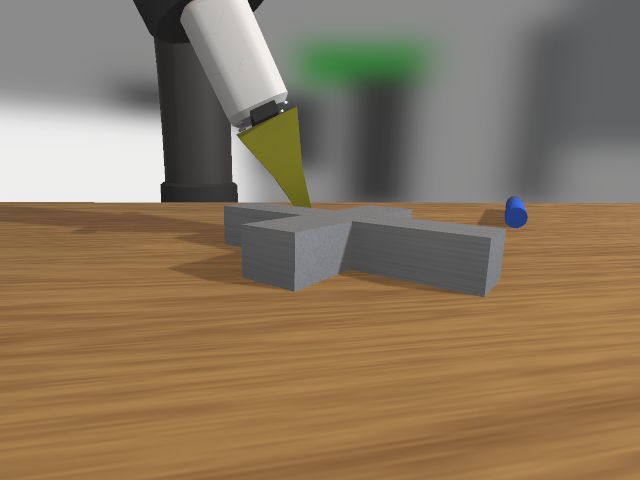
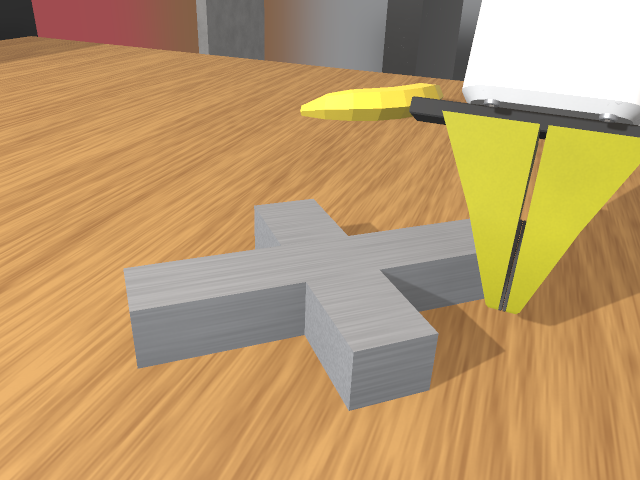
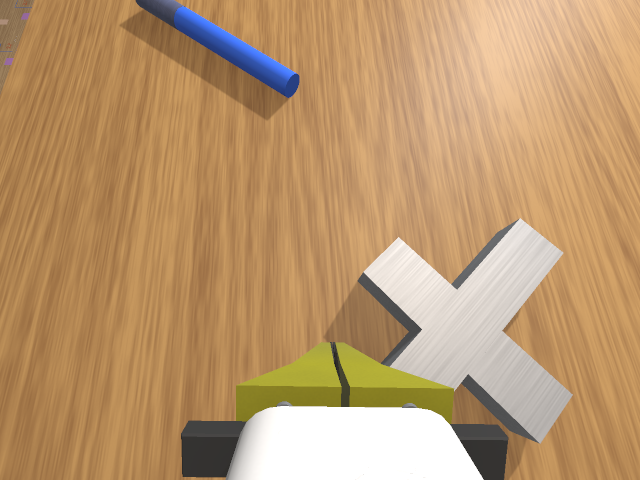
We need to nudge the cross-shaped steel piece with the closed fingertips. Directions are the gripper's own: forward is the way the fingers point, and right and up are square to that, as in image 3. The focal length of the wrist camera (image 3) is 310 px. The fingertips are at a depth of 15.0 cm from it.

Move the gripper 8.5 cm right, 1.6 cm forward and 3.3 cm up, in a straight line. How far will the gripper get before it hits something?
About 2.5 cm
